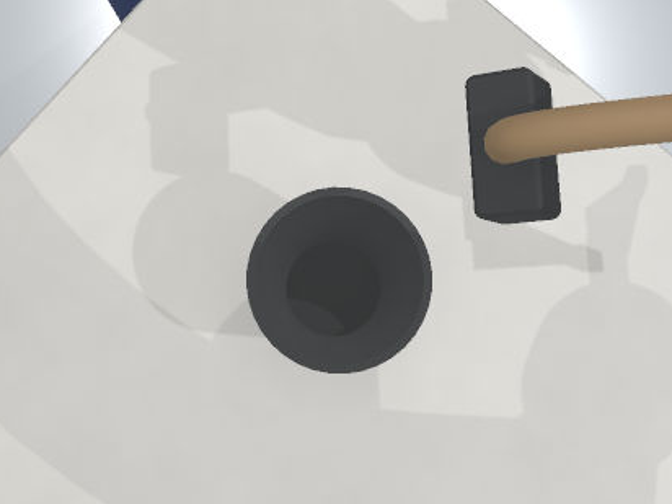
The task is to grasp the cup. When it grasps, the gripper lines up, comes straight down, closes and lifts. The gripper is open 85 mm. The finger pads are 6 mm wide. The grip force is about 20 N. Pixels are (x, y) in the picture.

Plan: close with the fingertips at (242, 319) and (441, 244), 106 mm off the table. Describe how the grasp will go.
The fingers miss it, and close on air.
